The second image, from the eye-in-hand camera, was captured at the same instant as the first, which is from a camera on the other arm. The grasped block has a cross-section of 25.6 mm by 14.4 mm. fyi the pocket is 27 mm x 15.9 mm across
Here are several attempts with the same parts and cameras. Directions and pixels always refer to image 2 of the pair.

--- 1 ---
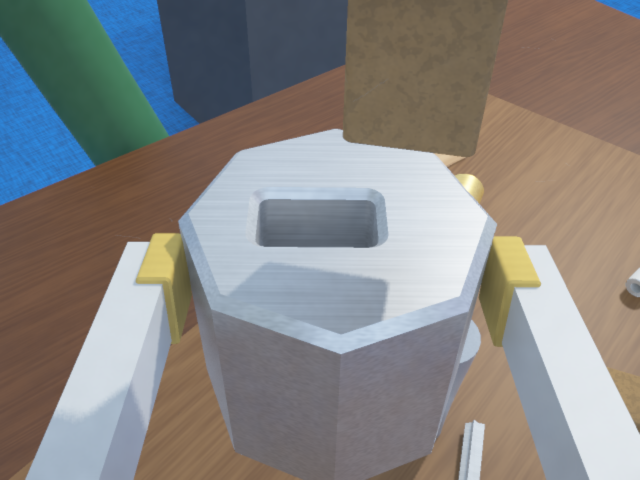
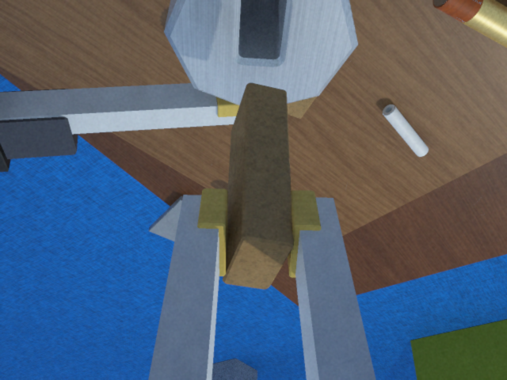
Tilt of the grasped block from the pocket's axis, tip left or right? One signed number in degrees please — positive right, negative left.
0

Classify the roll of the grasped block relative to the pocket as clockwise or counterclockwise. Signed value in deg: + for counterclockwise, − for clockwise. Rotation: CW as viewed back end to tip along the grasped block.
-11

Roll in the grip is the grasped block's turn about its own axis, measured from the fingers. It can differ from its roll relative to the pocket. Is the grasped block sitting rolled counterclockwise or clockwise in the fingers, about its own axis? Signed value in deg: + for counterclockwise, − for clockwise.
-14

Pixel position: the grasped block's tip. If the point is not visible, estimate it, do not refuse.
x=257, y=112

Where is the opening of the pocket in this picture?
x=261, y=30

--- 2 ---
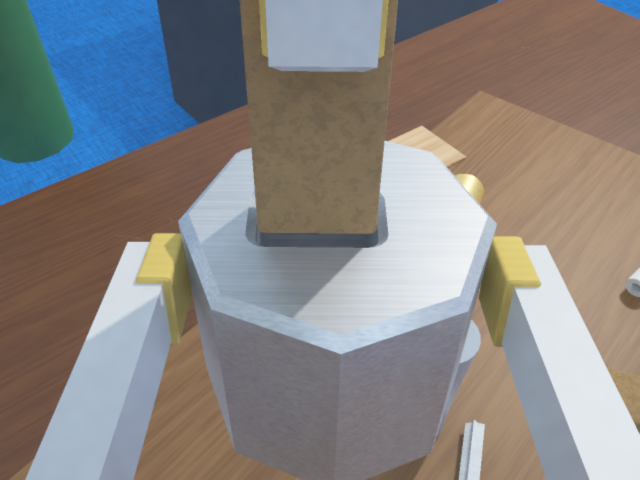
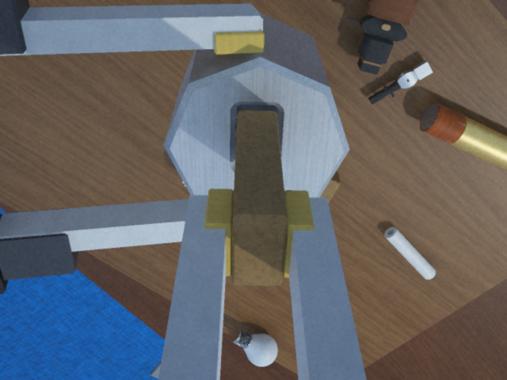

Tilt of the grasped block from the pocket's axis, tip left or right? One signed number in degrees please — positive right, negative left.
0

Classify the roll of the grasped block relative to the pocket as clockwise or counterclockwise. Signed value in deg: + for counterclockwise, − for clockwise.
0

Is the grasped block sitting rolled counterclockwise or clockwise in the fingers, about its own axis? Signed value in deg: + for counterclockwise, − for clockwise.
0

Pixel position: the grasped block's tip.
x=256, y=140

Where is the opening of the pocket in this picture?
x=256, y=139

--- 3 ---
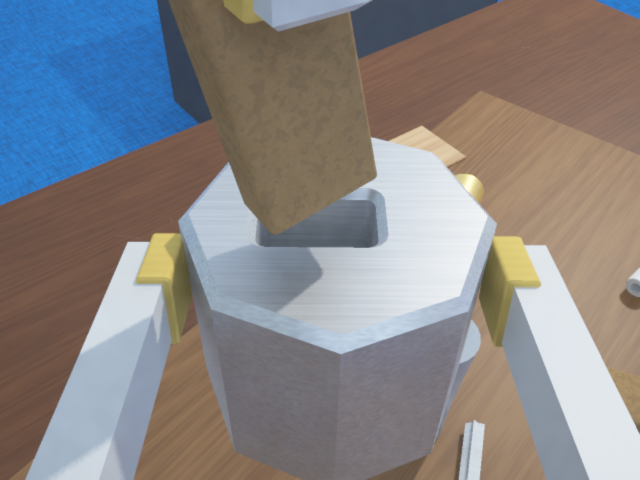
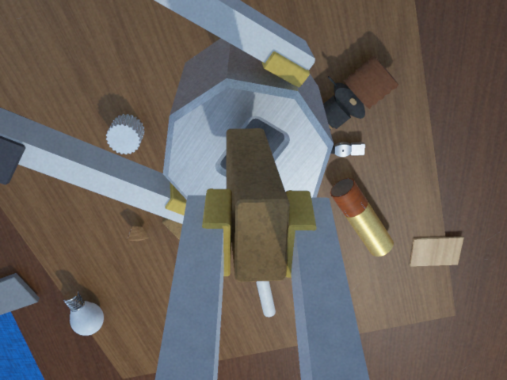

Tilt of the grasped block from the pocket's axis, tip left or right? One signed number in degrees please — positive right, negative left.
-5

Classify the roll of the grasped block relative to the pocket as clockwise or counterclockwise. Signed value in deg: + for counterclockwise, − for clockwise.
32

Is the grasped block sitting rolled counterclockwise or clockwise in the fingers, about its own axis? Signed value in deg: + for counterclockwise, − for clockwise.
0

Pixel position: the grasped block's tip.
x=244, y=160

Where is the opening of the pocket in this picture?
x=251, y=153
